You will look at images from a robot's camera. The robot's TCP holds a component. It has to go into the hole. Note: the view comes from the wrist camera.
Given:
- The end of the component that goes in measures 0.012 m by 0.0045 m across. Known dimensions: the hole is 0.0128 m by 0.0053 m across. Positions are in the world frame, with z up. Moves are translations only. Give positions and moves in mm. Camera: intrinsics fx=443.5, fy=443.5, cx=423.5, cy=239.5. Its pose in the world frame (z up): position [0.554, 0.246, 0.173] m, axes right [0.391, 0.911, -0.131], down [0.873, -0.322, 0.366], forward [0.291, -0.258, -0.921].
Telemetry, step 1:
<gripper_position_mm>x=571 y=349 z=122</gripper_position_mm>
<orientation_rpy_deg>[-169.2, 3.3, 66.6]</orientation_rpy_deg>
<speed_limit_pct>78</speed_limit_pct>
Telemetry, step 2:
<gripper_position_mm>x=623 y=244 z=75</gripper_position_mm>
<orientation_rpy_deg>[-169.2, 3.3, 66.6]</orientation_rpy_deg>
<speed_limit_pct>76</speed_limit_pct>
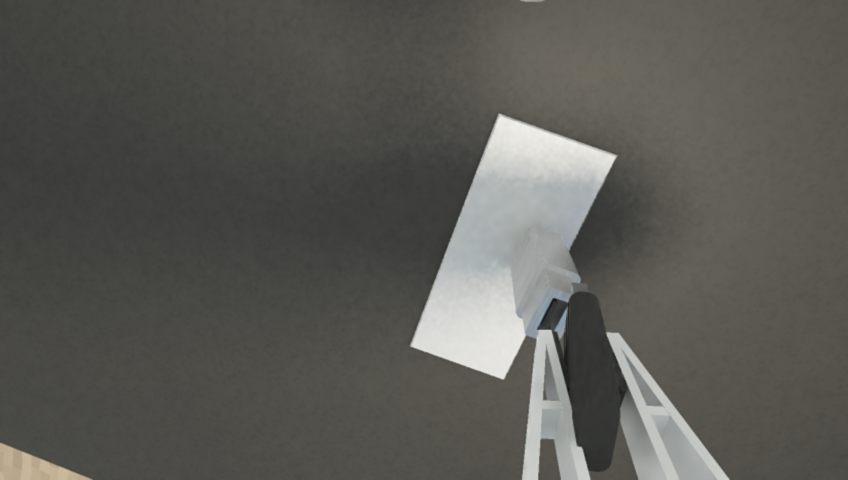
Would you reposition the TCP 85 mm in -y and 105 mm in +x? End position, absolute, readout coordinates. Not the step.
x=728 y=159 z=75
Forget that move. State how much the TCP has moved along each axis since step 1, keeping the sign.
x=52 y=-105 z=-47
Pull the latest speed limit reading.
76%
